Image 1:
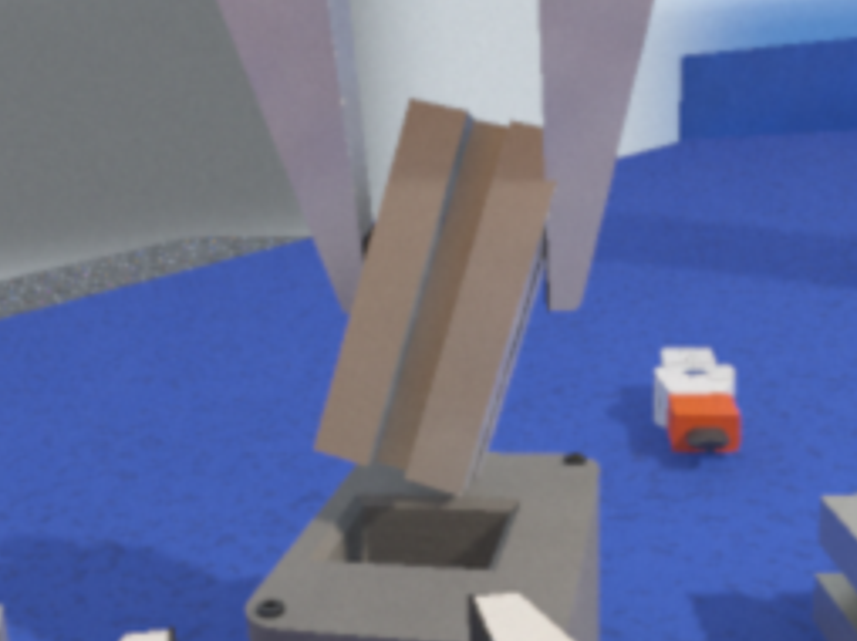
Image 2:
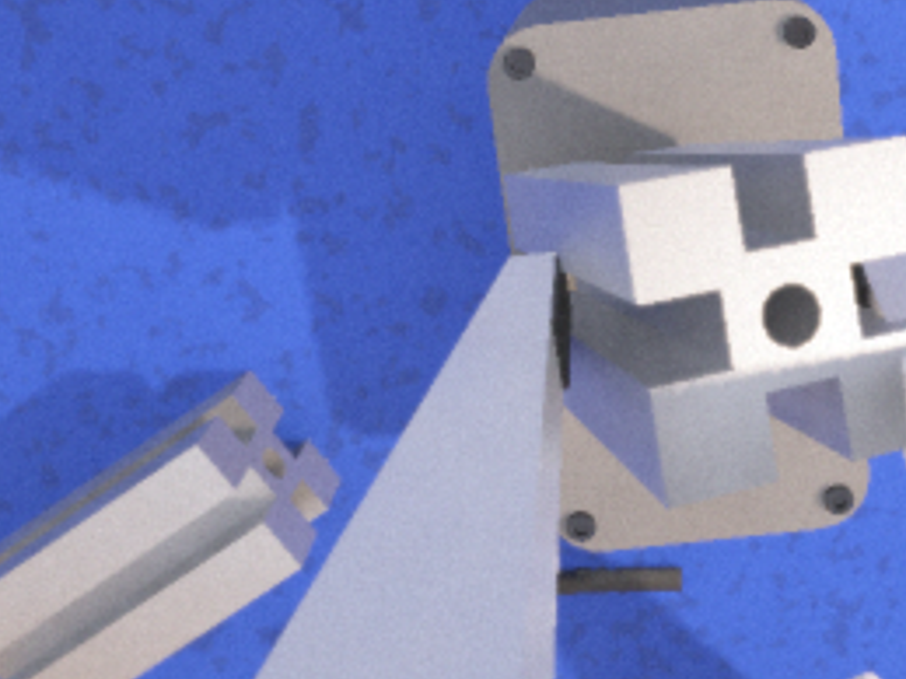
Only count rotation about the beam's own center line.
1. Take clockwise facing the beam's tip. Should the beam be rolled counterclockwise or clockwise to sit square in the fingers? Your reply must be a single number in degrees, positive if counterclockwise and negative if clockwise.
+2
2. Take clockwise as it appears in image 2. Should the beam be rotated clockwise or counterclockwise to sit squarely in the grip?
Clockwise
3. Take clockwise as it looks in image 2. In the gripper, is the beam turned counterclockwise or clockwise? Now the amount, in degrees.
2° counterclockwise
